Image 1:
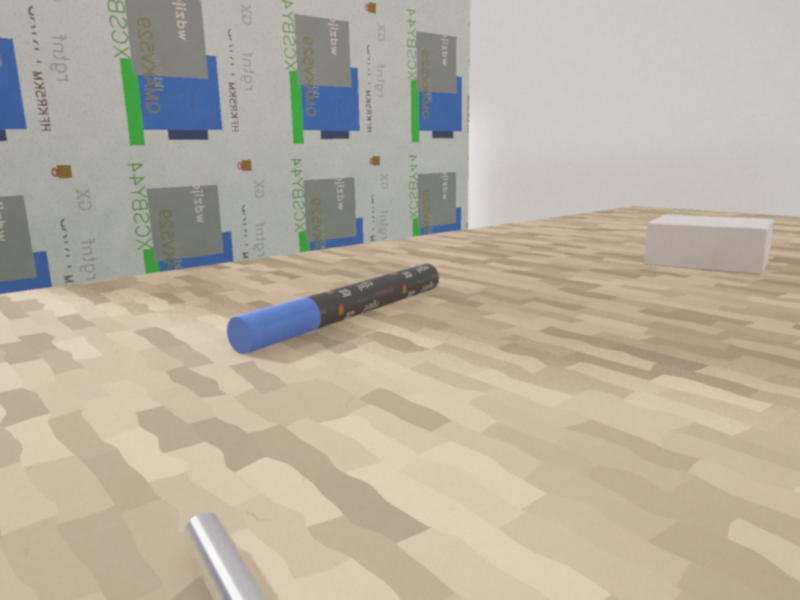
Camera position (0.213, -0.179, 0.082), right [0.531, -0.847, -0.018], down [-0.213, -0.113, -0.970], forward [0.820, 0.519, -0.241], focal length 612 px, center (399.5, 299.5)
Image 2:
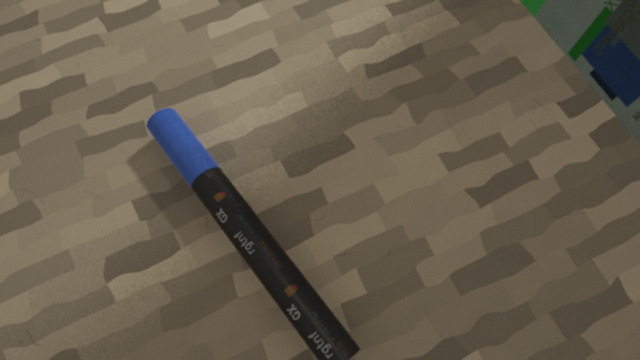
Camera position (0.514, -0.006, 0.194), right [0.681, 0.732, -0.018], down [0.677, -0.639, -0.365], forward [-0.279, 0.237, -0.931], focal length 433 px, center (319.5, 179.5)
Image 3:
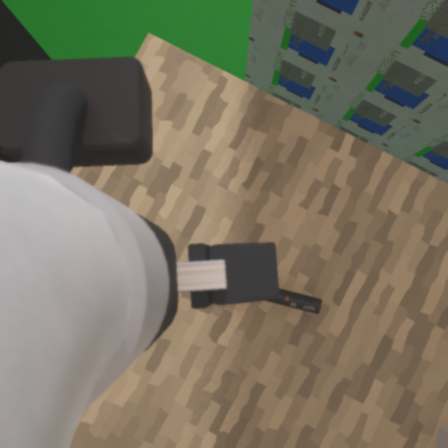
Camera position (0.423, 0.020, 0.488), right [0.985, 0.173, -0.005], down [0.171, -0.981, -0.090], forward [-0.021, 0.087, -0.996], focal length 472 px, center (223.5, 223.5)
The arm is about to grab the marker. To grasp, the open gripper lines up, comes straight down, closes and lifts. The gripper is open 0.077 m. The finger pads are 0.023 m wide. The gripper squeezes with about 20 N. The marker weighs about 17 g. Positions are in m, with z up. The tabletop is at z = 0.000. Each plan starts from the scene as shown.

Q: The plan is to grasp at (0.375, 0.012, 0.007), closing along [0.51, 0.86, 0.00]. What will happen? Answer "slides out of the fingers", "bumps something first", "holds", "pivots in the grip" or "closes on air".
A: slides out of the fingers

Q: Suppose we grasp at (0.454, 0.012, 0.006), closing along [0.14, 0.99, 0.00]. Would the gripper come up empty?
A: No.

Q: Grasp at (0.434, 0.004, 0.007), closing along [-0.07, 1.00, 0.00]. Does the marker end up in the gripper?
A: Yes.

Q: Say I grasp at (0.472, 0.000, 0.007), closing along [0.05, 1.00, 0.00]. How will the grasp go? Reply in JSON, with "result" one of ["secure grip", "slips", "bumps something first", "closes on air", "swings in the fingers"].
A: {"result": "secure grip"}

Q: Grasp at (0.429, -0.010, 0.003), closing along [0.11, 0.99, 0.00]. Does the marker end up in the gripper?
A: Yes.

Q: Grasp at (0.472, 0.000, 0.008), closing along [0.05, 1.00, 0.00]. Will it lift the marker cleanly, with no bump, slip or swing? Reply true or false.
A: true

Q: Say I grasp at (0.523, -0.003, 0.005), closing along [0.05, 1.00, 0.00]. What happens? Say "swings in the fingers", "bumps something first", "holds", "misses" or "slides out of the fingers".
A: holds
